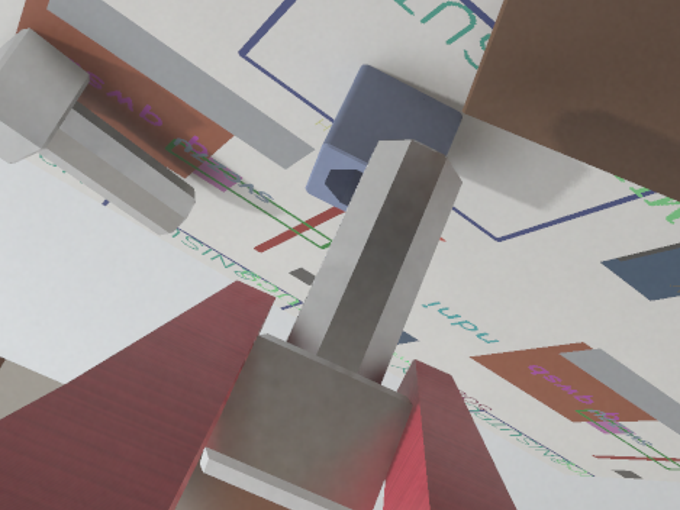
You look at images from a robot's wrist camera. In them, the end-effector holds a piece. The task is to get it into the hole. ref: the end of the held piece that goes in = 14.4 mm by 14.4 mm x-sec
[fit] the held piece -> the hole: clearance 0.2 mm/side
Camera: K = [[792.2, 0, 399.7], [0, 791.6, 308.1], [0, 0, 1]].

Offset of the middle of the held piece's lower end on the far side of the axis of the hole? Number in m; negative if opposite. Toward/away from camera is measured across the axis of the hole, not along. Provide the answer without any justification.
-0.0231

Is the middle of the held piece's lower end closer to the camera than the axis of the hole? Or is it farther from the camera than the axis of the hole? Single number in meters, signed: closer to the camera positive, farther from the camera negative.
0.0231

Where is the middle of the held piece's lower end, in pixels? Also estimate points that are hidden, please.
(417, 166)

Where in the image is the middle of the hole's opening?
(363, 194)

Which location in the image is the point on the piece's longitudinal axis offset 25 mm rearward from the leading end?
(358, 302)

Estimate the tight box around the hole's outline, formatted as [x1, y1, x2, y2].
[325, 169, 402, 217]

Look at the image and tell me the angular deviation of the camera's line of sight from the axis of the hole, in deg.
63

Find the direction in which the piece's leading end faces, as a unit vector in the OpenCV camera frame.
[0.35, -0.86, 0.36]

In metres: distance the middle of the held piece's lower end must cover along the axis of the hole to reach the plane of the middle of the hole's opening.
0.0035 m

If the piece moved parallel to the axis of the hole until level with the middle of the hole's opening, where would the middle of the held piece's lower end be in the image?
(425, 148)
